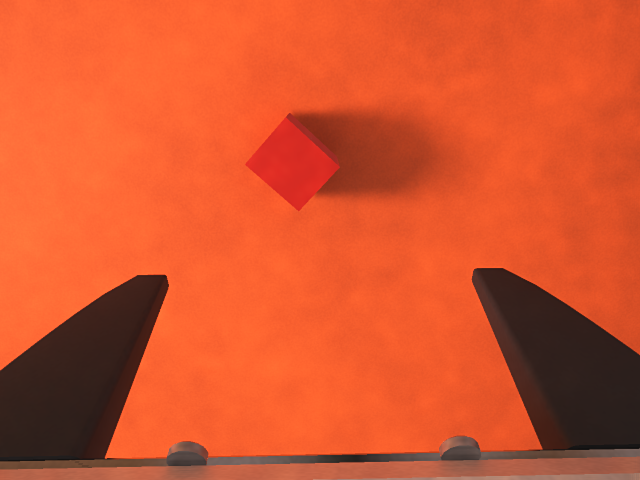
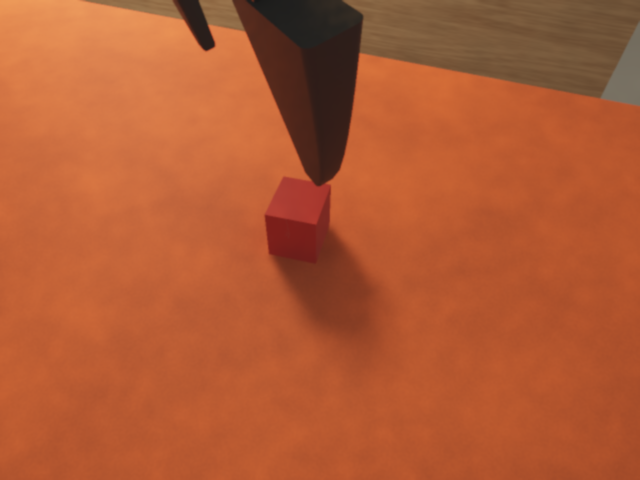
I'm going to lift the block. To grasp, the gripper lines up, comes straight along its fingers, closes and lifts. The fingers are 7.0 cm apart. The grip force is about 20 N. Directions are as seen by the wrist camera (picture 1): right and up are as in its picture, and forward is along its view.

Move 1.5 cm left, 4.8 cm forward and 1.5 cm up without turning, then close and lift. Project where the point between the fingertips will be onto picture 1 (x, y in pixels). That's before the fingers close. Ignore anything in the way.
(275, 222)

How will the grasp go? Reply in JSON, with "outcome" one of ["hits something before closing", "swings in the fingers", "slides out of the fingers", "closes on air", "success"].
{"outcome": "closes on air"}
